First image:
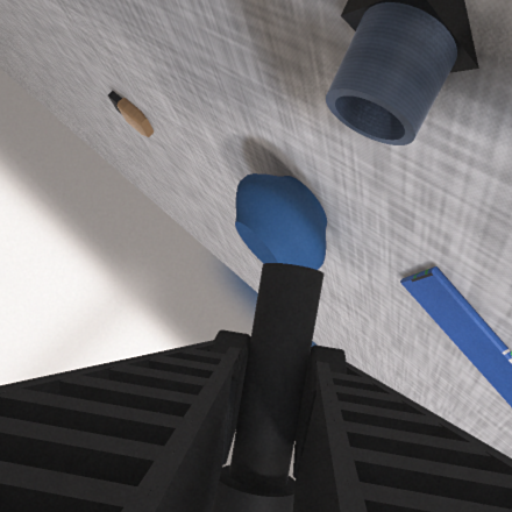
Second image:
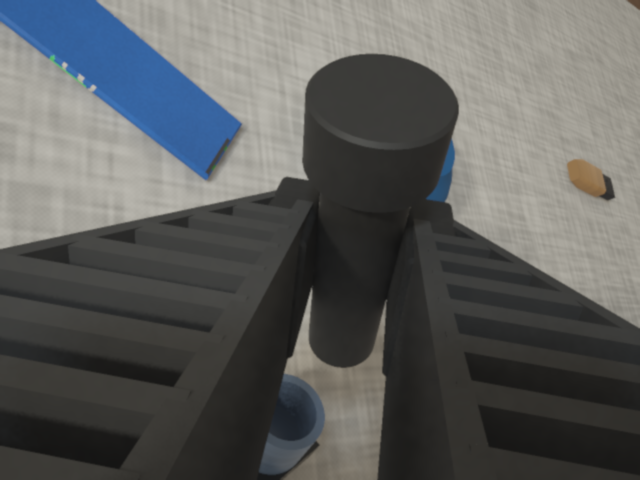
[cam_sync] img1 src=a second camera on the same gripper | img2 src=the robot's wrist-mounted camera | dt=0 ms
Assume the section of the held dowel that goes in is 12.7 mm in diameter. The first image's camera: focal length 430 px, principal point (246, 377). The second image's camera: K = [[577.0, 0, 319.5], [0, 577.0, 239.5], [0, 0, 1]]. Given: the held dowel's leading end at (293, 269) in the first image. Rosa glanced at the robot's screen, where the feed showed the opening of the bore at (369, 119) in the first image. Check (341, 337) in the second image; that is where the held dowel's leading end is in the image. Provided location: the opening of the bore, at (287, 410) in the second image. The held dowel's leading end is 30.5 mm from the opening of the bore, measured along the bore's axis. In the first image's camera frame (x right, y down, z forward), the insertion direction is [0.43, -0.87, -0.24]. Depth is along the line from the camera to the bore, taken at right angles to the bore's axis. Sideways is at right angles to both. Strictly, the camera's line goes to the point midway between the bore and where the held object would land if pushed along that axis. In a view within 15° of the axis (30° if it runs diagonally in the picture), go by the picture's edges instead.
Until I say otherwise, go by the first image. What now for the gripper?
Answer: Swing the held dowel's rear end 17° left and 8° away from the camera, pivoting on its tip. Then guide it straight in.
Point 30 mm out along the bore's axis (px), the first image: (295, 268)
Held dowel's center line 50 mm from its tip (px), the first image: (253, 502)
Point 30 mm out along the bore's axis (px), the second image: (339, 338)
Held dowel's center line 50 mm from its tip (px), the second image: (376, 130)
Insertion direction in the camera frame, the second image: [-0.37, 0.65, 0.66]
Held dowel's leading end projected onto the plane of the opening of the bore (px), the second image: (288, 410)
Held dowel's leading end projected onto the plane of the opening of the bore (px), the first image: (368, 118)
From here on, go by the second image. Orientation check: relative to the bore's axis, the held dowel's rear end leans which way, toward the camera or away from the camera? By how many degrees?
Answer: Toward, 13°
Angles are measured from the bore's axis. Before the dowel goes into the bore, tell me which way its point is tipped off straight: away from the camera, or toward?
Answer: Away
